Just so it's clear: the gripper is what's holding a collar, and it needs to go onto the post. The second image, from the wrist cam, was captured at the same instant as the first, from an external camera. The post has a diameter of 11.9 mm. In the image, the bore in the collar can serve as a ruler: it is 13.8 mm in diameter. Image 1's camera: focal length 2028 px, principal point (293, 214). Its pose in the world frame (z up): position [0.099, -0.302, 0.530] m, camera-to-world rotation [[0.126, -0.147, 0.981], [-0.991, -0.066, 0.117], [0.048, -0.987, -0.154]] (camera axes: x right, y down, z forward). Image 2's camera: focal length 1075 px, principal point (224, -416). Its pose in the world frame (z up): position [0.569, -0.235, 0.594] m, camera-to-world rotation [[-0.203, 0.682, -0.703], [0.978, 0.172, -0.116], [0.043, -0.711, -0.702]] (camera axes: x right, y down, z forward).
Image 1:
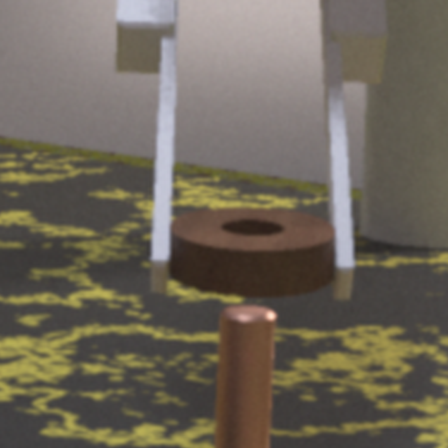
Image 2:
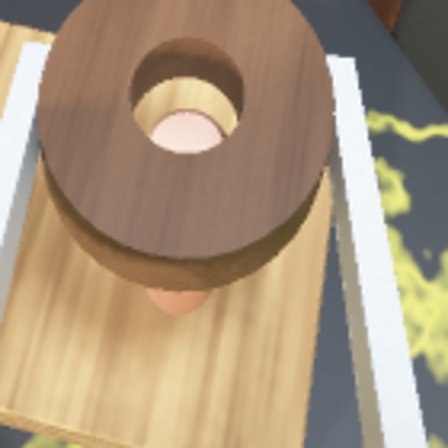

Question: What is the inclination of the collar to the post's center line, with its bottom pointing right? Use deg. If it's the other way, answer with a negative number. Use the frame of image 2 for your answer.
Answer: -1
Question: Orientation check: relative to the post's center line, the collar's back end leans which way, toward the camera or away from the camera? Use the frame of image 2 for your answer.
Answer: away
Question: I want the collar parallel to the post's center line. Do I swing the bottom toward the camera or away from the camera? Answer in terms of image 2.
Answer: away
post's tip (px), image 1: (247, 310)
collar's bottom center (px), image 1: (251, 274)
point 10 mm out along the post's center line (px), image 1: (250, 264)
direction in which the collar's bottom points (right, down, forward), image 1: [-0.04, 0.97, 0.25]
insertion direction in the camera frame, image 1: [-0.05, 0.99, 0.15]
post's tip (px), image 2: (186, 153)
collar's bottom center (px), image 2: (184, 131)
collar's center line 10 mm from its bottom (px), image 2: (187, 93)
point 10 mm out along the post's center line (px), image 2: (187, 126)
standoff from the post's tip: 7.9 mm
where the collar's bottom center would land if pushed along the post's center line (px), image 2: (183, 153)
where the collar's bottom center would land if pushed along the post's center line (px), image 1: (249, 310)
